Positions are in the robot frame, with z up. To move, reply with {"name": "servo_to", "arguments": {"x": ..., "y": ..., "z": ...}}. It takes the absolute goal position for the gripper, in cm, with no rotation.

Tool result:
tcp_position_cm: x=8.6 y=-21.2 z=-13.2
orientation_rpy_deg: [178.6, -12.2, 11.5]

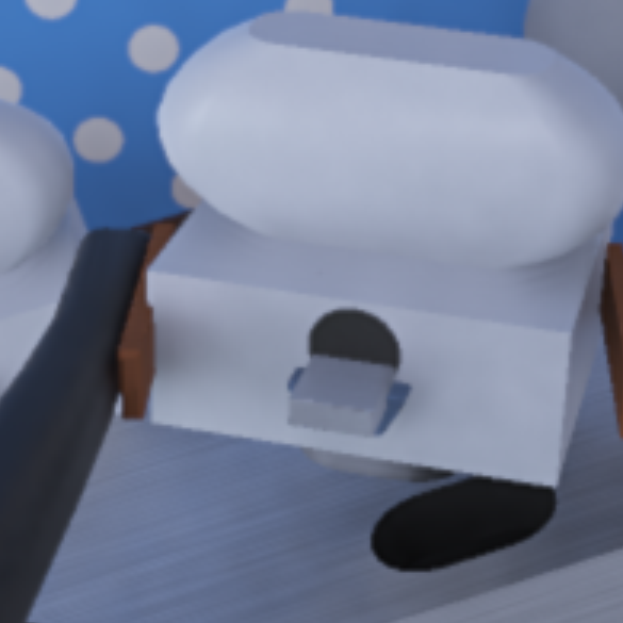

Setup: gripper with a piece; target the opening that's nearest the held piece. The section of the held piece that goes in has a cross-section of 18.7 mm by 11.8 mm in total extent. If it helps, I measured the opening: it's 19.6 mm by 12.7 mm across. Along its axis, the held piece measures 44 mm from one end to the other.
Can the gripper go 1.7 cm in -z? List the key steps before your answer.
Now at x=8.6 y=-21.2 z=-13.2
Move by x=0.0 y=0.0 z=-1.7
x: 8.6 + 0.0 = 8.6
y: -21.2 + 0.0 = -21.2
z: -13.2 - 1.7 = -14.9
Answer: {"name": "servo_to", "arguments": {"x": 8.6, "y": -21.2, "z": -14.9}}
